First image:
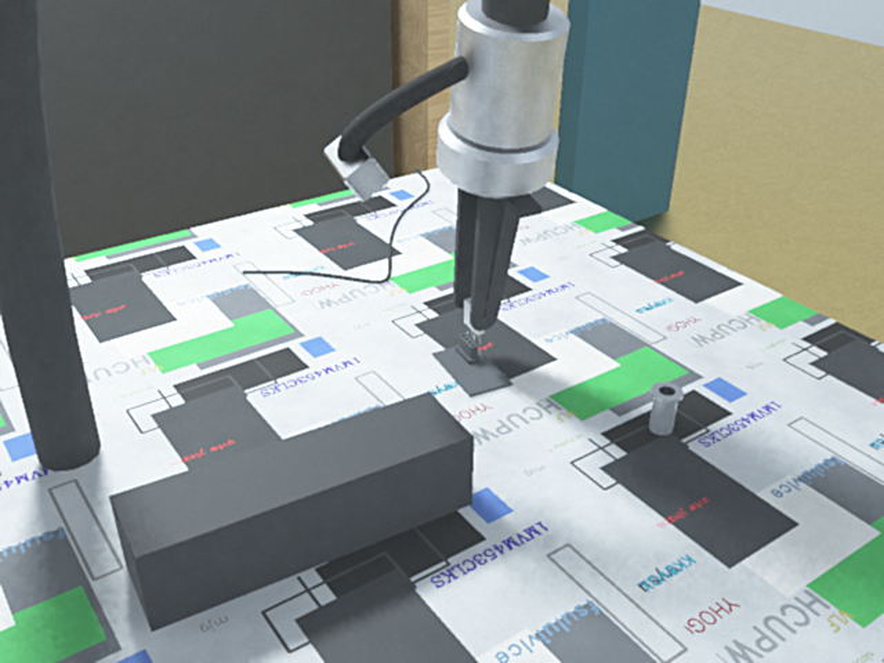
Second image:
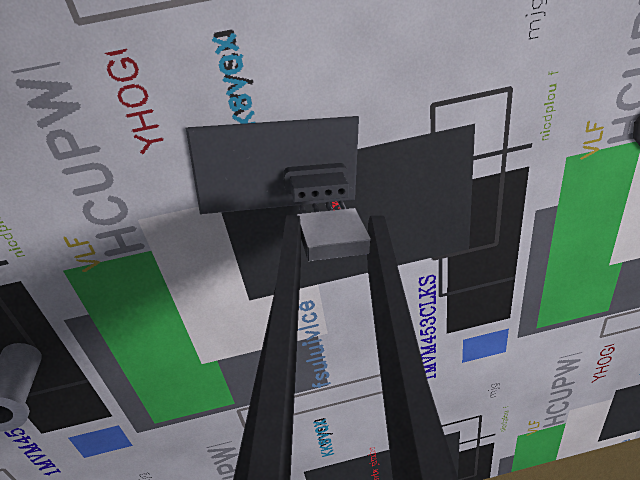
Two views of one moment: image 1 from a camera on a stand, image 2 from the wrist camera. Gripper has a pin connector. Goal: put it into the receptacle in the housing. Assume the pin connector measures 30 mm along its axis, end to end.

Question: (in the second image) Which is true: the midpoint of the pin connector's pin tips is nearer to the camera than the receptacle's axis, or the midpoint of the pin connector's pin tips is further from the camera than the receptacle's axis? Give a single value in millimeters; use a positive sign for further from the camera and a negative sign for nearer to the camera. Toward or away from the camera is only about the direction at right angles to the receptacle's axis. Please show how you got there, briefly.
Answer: The second image: tip at (321, 204), receptacle at (321, 193)
The first image: tip at (473, 338), receptacle at (468, 340)
Let g be the gap along the axis, d the offset away from the second image's camera, and s the offset to the right in the second image
s ≈ -1.7 mm
In the second image it looks 3.9 mm out along the axis: 0.52 g + 0.86 d + 0.01 s = 3.9
In the first image it looks 1.3 mm out along the axis: 0.85 g + 0.38 d + 0.36 s = 1.3
Solving: g = 0.3 mm, d = 4.4 mm
So: 4.4
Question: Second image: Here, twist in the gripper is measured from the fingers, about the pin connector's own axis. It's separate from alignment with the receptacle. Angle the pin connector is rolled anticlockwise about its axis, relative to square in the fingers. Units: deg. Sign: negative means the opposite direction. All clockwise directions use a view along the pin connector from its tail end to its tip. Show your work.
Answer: Across its tip, its midline runs from (299, 207) to (342, 202)
Square in the fingers, that would run from (299, 207) to (342, 202)
So it's rolled about 0°
So: 0
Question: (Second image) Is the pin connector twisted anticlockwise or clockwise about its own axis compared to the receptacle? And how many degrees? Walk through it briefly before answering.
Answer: Across its tip, its midline runs from (299, 207) to (342, 202)
Matched to the receptacle, that would run from (299, 207) to (342, 202)
So it's rolled about 0°
So: 0°
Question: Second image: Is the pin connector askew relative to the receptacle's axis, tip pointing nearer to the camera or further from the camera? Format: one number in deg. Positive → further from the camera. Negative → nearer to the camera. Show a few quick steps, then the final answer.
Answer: If it were straight, the pin connector would be seen about 32° from end-on
It's seen about 33° from end-on
Its tail end leans 33 - 32 = 1° further from the camera, so its tip points nearer to the camera
So: -1
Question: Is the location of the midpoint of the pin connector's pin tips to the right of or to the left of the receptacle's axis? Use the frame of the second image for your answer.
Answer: left
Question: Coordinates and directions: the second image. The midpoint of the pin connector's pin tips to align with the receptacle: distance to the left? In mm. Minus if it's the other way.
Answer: -1.7
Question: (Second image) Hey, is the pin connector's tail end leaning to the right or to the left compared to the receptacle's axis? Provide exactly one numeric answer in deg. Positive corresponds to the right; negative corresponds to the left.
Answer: 1
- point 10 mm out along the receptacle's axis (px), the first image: (468, 329)
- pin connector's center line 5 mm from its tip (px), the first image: (473, 333)
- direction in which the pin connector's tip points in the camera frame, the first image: [-0.01, 0.86, 0.52]
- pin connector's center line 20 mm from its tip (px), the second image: (332, 233)
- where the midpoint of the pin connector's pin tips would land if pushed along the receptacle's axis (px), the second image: (320, 204)
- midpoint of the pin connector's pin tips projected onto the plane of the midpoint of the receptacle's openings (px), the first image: (473, 339)
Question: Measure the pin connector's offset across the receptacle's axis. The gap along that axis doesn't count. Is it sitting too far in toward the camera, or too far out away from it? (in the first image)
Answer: Too far out away from it
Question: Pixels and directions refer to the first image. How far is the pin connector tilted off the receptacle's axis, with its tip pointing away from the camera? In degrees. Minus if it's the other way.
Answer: -1
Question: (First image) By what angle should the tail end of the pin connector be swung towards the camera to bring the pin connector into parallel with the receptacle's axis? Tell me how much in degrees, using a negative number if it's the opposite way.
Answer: 1
